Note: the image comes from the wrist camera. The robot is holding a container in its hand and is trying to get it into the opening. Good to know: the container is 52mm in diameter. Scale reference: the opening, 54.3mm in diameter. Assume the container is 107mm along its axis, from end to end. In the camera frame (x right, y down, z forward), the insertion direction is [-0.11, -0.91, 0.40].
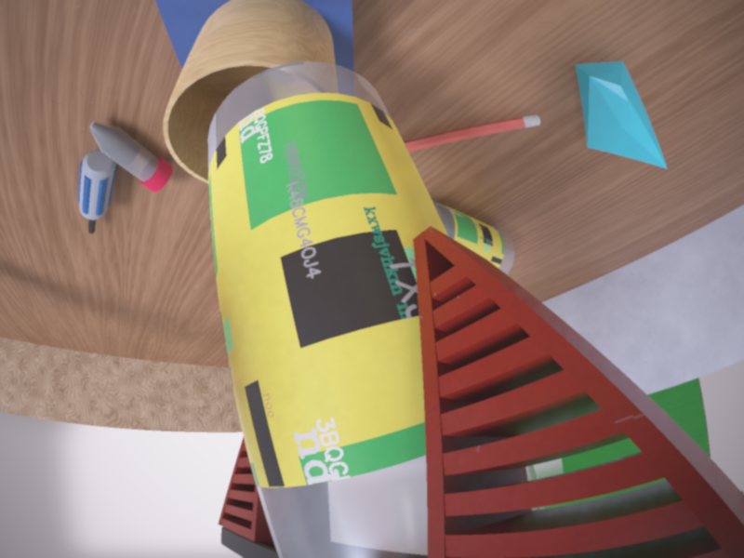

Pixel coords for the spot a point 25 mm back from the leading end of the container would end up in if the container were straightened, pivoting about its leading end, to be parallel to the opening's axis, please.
[297, 201]

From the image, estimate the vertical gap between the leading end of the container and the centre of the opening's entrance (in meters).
0.0058

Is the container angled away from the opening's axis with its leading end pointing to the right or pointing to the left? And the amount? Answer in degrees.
10° left

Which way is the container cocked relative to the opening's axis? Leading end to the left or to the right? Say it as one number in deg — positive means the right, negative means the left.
-10

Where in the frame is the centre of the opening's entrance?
[251, 137]

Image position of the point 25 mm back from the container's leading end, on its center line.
[314, 199]

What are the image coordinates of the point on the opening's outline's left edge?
[168, 138]

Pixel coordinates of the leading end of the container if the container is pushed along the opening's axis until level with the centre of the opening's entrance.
[297, 121]

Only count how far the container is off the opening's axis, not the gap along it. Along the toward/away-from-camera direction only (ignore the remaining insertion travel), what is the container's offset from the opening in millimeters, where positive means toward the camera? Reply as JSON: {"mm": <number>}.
{"mm": 7.5}

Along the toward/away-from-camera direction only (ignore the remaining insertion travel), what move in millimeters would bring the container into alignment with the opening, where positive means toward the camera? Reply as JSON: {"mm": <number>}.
{"mm": -7.5}

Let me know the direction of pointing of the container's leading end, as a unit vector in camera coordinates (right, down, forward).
[-0.28, -0.88, 0.38]

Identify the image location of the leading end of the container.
[297, 134]
